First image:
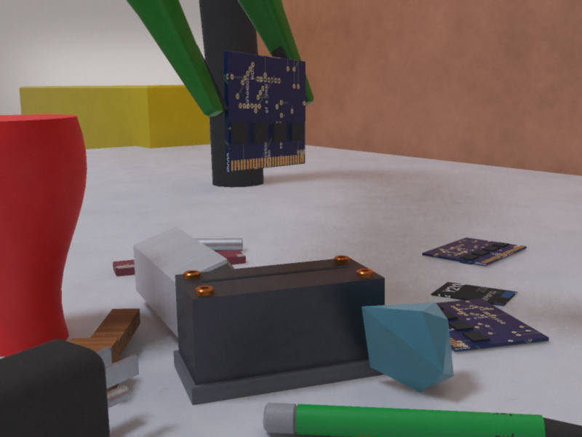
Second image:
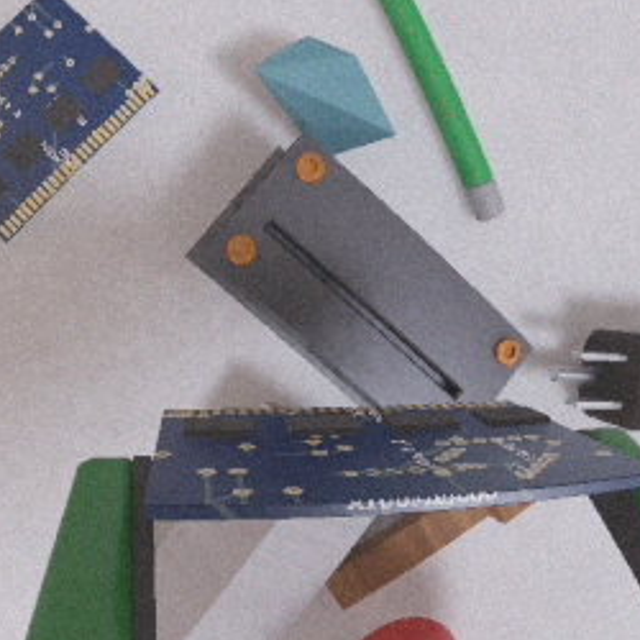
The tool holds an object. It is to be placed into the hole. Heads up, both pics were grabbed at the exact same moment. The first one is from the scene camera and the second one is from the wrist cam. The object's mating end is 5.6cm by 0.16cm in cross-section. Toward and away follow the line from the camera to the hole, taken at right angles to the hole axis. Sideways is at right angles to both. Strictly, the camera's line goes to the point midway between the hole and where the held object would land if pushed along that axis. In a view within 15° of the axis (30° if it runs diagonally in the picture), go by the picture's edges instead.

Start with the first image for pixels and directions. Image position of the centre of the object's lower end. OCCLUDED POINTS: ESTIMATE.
(268, 167)
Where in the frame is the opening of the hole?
(277, 273)
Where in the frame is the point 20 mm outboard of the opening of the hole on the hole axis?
(276, 221)
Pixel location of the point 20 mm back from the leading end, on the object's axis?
(268, 116)
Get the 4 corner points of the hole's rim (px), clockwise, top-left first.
(204, 280), (344, 265), (346, 267), (205, 282)
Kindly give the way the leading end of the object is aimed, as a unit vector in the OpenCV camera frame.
[0.00, 0.99, 0.14]
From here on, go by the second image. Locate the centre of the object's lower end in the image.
(344, 411)
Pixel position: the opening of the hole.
(369, 313)
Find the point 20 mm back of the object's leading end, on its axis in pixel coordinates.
(376, 444)
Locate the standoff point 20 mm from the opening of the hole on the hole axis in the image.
(400, 319)
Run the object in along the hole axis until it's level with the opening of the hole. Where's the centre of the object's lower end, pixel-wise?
(297, 375)
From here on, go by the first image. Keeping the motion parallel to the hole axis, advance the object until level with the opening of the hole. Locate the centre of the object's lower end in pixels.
(270, 260)
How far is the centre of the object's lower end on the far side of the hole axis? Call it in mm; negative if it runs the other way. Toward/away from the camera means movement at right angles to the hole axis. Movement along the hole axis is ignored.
20.0
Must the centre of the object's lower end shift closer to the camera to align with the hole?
Yes
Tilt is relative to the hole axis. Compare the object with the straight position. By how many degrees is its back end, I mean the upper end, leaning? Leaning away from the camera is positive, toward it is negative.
+2.9°
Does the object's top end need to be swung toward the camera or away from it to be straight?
The top end needs to be swung toward the camera.
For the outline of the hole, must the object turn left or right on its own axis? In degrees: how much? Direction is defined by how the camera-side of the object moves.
40.6° left
